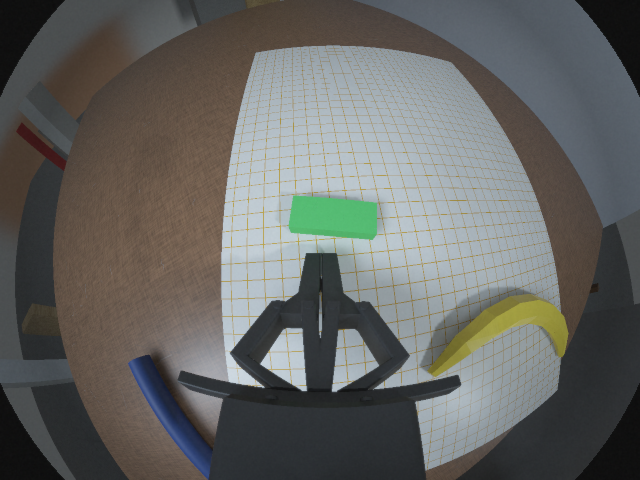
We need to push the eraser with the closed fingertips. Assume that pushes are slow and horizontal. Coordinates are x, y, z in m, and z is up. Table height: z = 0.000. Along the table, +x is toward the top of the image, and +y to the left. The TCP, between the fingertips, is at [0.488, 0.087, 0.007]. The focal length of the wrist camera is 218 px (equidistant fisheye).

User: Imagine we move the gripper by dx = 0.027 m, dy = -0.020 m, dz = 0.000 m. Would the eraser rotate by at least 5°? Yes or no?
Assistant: Yes
